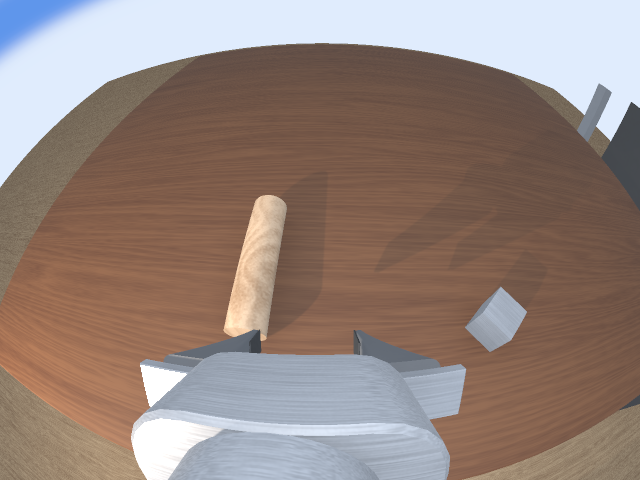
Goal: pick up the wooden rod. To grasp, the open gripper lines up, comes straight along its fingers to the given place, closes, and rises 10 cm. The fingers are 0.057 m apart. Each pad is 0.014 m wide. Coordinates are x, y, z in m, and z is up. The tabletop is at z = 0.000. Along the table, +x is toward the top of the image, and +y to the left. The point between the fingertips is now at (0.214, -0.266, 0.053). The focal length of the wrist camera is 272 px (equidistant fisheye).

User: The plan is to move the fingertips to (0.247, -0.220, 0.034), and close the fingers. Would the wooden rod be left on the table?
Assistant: Yes

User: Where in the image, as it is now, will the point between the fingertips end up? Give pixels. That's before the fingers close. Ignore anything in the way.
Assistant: (247, 304)

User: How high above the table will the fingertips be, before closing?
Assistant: 0.034 m

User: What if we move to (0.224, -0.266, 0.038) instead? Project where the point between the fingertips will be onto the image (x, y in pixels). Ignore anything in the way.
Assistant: (308, 333)

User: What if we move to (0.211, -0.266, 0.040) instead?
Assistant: (307, 351)
